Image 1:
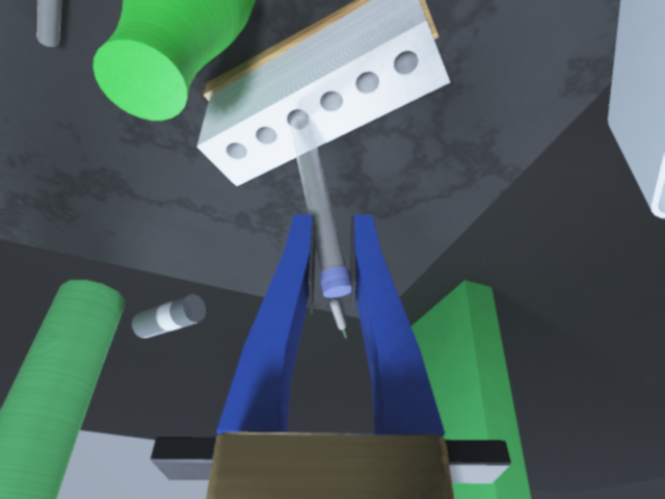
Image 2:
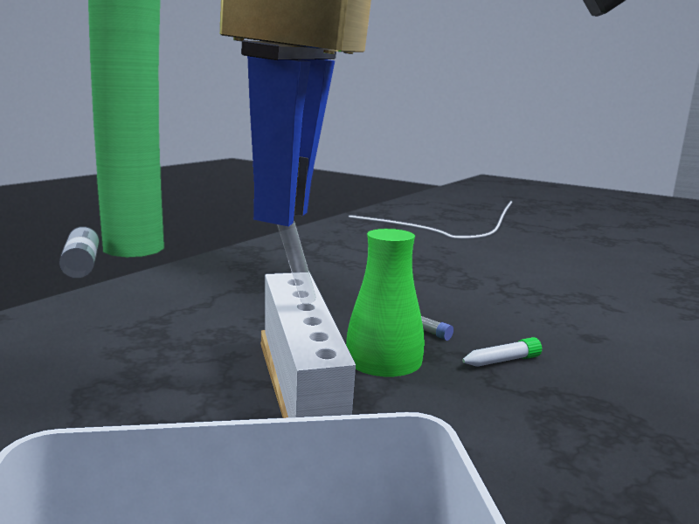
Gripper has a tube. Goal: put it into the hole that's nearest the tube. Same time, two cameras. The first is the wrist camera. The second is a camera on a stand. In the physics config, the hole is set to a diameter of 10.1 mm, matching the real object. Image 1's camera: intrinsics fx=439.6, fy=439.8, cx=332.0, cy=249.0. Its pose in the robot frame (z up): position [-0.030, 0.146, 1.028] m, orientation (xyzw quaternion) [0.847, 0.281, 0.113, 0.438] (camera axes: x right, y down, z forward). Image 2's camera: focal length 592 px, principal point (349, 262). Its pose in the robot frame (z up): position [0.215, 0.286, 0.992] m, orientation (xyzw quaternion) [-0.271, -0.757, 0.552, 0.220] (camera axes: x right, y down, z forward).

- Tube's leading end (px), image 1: (300, 123)
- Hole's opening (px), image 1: (298, 119)
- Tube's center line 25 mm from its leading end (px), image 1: (310, 169)
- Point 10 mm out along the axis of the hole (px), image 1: (297, 133)
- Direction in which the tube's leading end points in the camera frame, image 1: [-0.20, -0.89, 0.42]
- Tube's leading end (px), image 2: (308, 300)
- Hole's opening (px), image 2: (306, 306)
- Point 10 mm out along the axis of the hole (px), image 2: (306, 291)
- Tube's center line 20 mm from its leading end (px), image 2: (299, 270)
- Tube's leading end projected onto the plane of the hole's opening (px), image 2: (308, 308)
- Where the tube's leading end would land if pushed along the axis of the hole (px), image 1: (300, 116)
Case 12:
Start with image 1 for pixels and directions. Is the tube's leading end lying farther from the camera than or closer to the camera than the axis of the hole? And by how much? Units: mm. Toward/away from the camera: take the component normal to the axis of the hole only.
1.8 mm closer
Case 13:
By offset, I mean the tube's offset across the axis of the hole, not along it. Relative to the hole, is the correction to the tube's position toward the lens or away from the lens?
Away from the lens
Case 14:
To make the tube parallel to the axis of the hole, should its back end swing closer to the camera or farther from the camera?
Closer
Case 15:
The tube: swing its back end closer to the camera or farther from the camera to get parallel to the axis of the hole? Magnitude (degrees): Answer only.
13.0 degrees closer
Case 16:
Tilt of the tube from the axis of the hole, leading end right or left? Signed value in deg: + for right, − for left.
-11.0
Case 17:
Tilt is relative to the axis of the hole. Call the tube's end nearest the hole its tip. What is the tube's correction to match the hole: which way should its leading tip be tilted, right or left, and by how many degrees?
Right, 11.0 degrees
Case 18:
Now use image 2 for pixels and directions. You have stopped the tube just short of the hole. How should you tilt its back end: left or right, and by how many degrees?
Right, 16.0°
